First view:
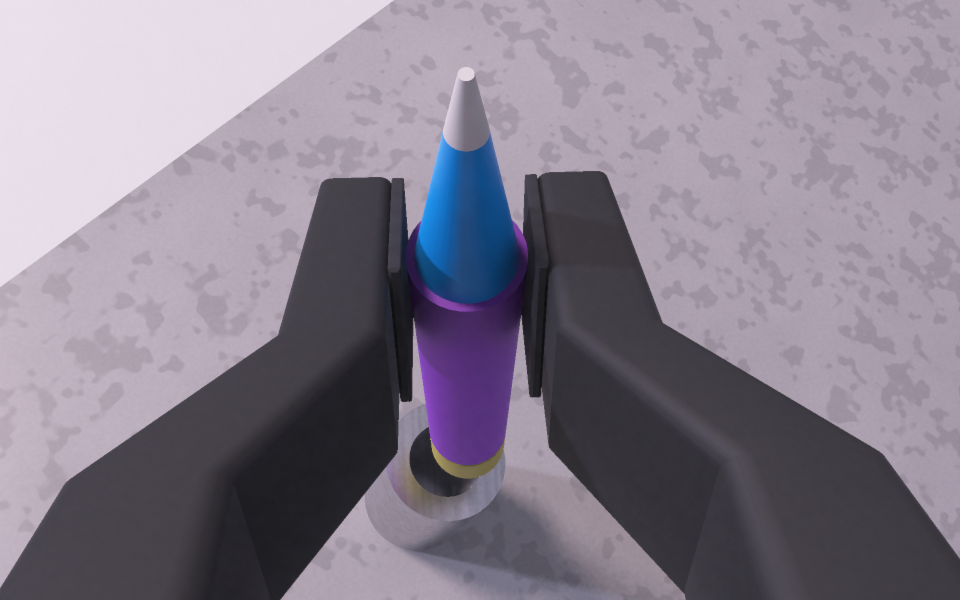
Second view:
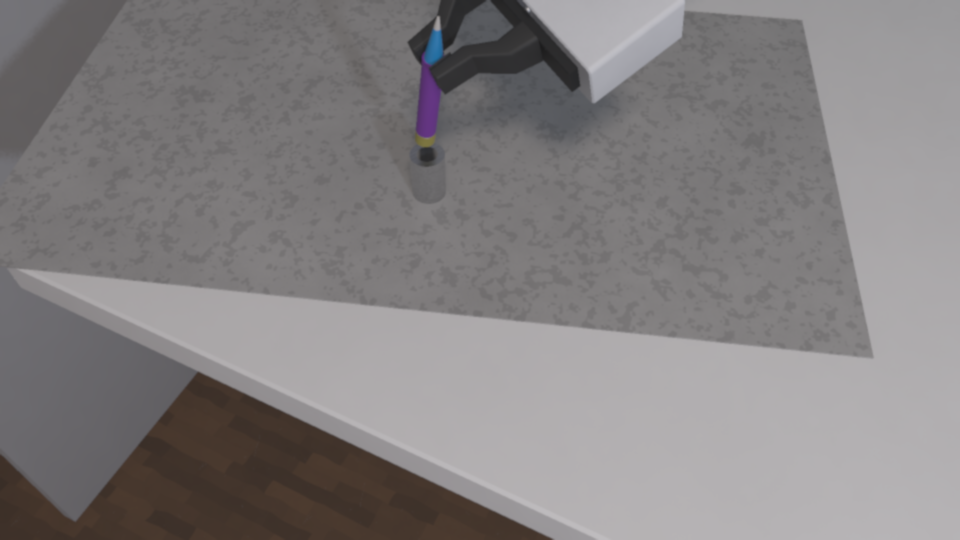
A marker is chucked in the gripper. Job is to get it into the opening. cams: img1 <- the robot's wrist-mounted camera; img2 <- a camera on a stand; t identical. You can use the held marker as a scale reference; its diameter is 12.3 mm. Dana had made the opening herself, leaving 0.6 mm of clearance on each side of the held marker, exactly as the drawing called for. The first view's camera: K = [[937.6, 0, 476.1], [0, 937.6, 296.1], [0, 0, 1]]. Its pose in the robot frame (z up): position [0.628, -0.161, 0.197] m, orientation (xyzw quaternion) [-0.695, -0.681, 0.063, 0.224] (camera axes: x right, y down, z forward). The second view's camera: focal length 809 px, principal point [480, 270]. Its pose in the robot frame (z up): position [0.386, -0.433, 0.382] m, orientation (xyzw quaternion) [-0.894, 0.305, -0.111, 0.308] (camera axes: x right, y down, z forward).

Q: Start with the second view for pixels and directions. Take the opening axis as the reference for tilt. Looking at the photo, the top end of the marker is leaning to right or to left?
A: right
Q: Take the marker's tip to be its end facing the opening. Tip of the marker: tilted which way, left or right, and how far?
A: 5.8° to the left
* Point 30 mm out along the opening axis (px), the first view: [483, 411]
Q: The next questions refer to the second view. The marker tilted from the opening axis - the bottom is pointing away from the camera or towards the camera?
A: Away
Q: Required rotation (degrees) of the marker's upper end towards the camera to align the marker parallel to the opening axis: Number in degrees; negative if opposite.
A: -10.6
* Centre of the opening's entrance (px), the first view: [446, 459]
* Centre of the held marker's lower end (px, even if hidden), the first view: [467, 443]
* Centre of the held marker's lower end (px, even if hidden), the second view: [424, 139]
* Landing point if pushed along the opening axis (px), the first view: [455, 459]
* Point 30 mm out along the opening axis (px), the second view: [425, 117]
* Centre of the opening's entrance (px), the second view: [427, 154]
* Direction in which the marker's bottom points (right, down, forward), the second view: [-0.13, 0.47, 0.88]
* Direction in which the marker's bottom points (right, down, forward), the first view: [-0.01, 0.41, 0.91]
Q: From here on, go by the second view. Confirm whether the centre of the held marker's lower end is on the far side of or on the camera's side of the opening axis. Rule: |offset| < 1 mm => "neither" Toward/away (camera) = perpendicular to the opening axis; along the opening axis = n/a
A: Far side
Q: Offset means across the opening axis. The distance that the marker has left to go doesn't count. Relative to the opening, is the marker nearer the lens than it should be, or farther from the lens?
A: Farther
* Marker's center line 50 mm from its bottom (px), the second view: [430, 85]
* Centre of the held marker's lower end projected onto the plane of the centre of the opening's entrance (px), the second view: [425, 152]
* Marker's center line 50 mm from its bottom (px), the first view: [467, 335]
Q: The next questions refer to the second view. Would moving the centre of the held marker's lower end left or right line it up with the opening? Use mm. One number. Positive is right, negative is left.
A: 1
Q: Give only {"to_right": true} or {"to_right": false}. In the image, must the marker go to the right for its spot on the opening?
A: {"to_right": true}
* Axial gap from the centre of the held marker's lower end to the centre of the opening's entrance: 11 mm
